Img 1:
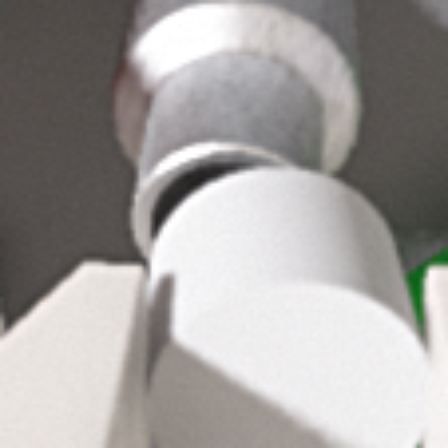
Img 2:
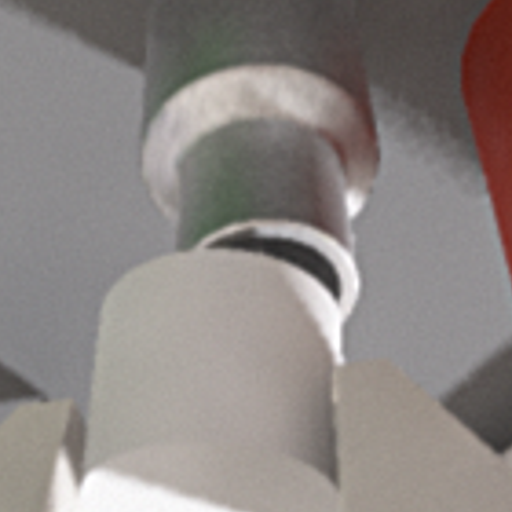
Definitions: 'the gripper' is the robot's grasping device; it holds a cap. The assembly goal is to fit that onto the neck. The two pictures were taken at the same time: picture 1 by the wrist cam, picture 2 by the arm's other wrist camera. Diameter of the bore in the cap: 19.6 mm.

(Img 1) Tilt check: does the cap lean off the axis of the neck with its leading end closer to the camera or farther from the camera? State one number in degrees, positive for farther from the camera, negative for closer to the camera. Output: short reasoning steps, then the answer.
If it were straight, the cap would be seen about 39° from end-on
It's seen about 31° from end-on
Its tail end leans 39 - 31 = 8° closer to the camera, so its leading end points farther from the camera
Answer: 8
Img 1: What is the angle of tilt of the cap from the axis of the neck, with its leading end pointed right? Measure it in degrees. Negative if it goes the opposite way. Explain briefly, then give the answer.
Leading end at [274, 276]
20 mm back along its center line: [290, 399]
If it were straight, that would be at [271, 425]
The difference has a component of 16.9 px right
At about 12.19 px/mm, that's 16.9 / 12.19 = 1.4 mm
Its tail end leans asin(1.4 / 20) = 4° that way, so its leading end points left
Answer: -4
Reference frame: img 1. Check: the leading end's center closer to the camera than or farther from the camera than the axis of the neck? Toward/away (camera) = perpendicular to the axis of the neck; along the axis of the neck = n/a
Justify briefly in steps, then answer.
Img 1: leading end at [274, 276], neck at [228, 226]
Img 2: leading end at [220, 322], neck at [266, 292]
Let g be the gap along the axis, d the offset away from img 1's camera, and s the offset to the right in img 1
s ≈ 4.5 mm
In img 1 it looks 4.5 mm out along the axis: 0.6 g + 0.8 d - 0.02 s = 4.5
In img 2 it looks 2.7 mm out along the axis: 0.69 g - 0.72 d + 0.06 s = 2.7
Solving: g = 5.3 mm, d = 1.7 mm
Answer: farther
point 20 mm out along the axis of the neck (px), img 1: [220, 365]
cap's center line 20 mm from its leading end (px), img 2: [211, 502]
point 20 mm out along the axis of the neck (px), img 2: [274, 444]
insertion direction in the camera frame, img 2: [-0.01, -0.56, 0.83]
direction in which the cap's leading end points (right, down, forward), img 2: [0.04, -0.68, 0.74]
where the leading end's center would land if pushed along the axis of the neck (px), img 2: [220, 285]
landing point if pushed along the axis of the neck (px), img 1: [274, 242]
